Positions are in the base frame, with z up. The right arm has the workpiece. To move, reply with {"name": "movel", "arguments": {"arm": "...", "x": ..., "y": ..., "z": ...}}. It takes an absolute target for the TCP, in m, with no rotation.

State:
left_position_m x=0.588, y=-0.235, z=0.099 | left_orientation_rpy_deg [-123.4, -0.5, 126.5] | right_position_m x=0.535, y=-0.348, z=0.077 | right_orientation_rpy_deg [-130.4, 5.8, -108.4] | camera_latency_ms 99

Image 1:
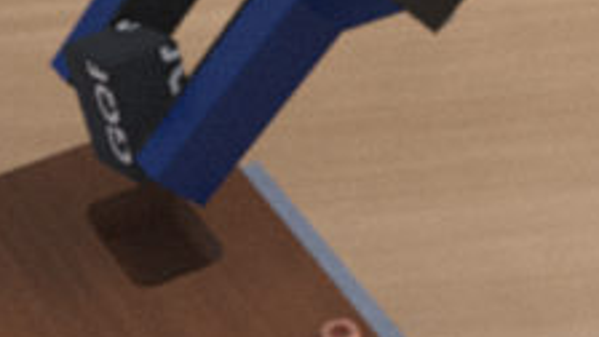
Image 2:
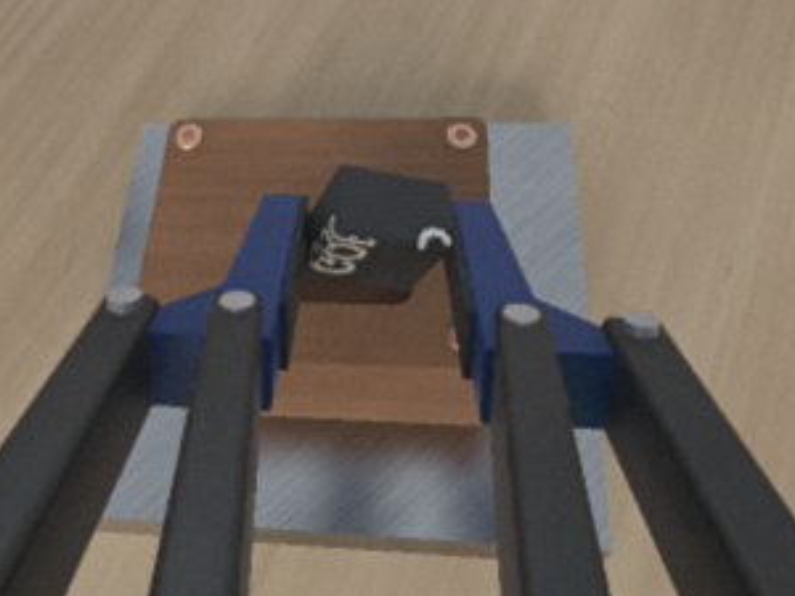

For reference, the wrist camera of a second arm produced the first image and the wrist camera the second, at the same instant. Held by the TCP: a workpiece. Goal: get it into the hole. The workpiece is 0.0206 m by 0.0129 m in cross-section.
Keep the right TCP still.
{"name": "movel", "arguments": {"arm": "right", "x": 0.535, "y": -0.348, "z": 0.077}}
